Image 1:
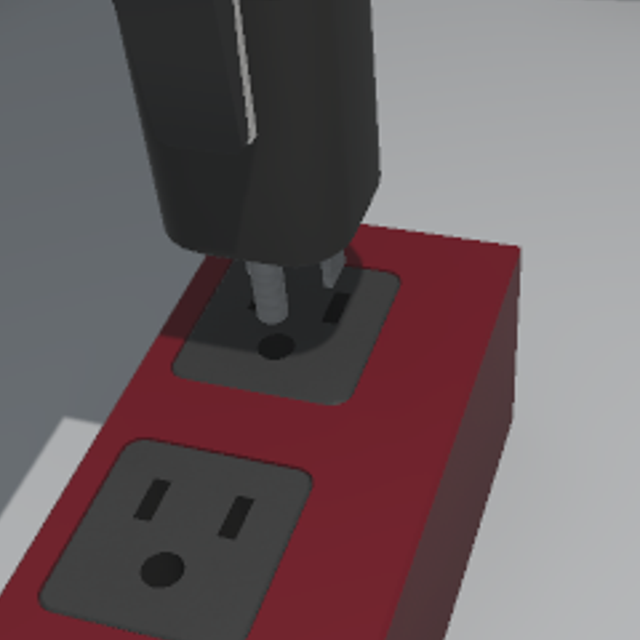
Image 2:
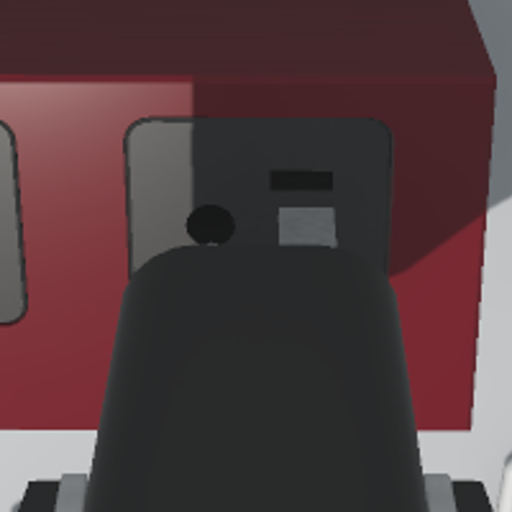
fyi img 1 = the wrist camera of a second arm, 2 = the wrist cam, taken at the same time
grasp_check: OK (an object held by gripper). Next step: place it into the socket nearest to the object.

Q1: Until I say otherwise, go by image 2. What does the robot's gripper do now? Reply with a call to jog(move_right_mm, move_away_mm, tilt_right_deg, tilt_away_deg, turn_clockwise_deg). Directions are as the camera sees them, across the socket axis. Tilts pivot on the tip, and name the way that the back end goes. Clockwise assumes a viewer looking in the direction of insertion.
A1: jog(-0.3, -0.1, 0, 0, 0)
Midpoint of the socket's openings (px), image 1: (288, 322)
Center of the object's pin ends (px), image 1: (286, 291)
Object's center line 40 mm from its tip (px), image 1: (254, 60)
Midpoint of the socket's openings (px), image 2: (258, 225)
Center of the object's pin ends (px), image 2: (261, 257)
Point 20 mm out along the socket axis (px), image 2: (258, 334)
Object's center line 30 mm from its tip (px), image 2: (258, 450)
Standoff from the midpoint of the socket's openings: 6.3 mm
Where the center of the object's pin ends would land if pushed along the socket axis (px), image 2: (261, 226)
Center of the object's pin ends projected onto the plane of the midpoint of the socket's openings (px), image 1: (290, 321)
